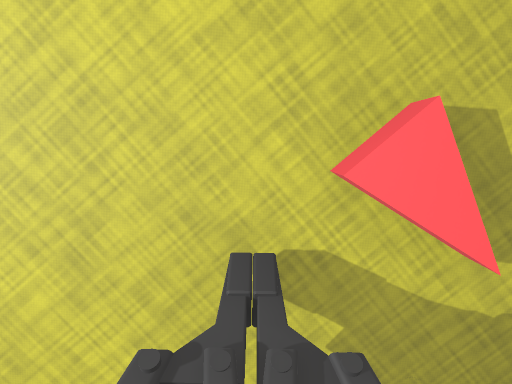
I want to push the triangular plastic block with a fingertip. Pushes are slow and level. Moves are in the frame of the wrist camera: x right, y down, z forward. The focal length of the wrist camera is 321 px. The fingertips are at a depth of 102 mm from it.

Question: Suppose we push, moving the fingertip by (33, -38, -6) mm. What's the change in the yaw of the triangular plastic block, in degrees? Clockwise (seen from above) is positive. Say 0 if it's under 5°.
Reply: 36

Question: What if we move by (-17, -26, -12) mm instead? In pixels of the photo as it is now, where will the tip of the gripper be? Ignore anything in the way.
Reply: (192, 187)

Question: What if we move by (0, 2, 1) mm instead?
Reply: (252, 276)

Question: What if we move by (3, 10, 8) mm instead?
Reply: (261, 292)

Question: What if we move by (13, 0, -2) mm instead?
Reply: (294, 271)
